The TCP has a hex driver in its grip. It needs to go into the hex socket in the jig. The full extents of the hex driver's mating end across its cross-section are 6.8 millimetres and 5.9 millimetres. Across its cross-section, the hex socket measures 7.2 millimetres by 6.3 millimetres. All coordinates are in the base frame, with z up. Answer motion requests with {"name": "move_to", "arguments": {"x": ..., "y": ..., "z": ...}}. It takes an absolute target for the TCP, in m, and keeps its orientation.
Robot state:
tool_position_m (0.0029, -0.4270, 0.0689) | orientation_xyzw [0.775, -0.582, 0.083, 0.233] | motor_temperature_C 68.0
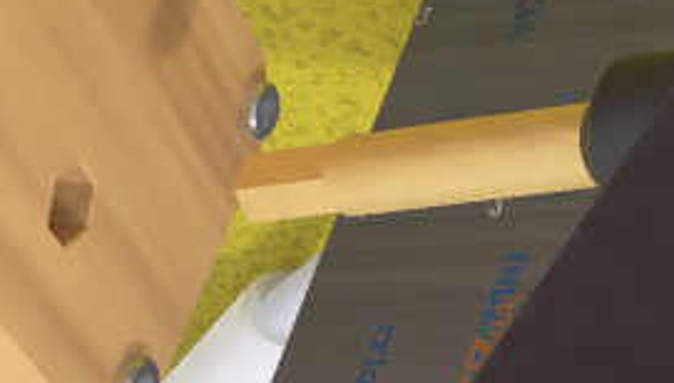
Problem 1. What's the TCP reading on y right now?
-0.4270 m
